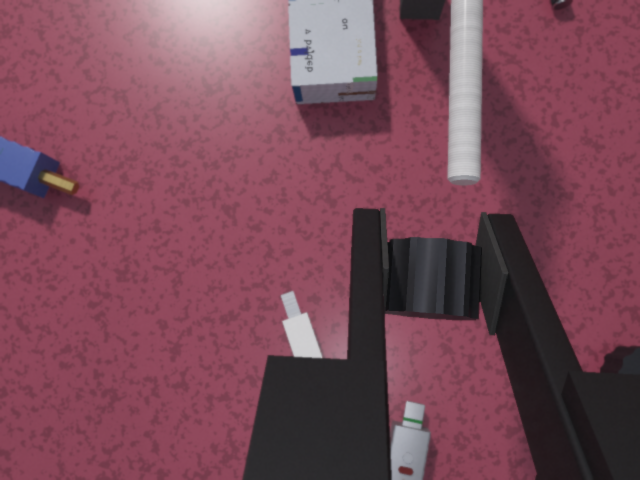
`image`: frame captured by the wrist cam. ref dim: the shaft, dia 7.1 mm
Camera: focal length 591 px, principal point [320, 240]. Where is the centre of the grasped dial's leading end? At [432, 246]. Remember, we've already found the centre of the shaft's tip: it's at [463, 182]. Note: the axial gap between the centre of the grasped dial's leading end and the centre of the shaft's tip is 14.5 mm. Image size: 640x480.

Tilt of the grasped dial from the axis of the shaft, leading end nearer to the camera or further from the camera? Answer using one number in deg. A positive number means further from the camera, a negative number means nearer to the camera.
+3
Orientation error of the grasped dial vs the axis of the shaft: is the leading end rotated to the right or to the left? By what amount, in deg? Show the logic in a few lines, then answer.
Leading end at [432, 246]
10 mm back along its center line: [429, 292]
If it were straight, that would be at [431, 292]
The difference has a component of 1.5 px to the left
At about 4.74 px/mm, that's 1.5 / 4.74 = 0.3 mm
Its rear end leans asin(0.3 / 10) = 2° that way, so its leading end points to the right
Final answer: right, 2°
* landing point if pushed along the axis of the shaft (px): [433, 181]
